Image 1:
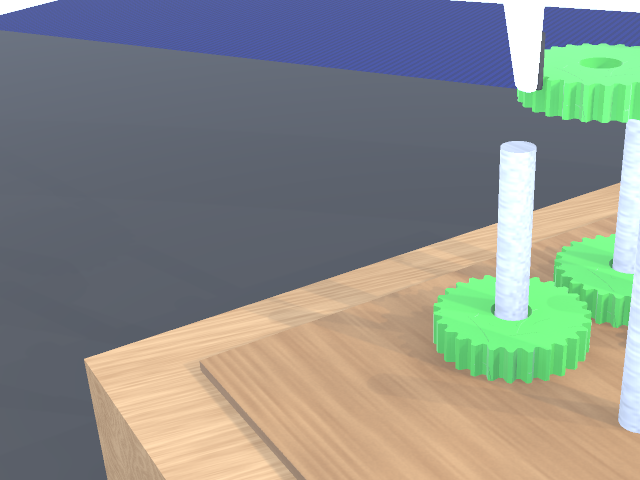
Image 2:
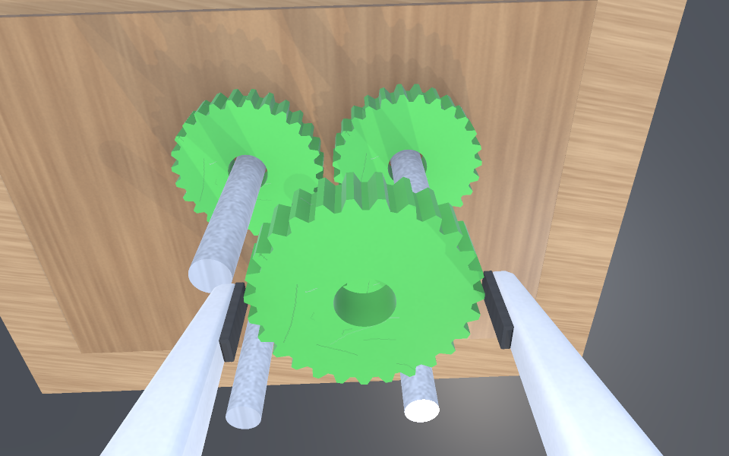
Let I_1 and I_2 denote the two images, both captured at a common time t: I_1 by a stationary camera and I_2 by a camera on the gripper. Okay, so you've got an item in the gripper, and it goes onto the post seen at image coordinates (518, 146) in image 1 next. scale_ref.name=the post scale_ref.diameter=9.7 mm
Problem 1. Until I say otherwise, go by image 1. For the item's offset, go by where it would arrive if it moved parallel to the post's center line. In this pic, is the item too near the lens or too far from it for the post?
Too far

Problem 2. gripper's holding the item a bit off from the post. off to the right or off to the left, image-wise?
to the right
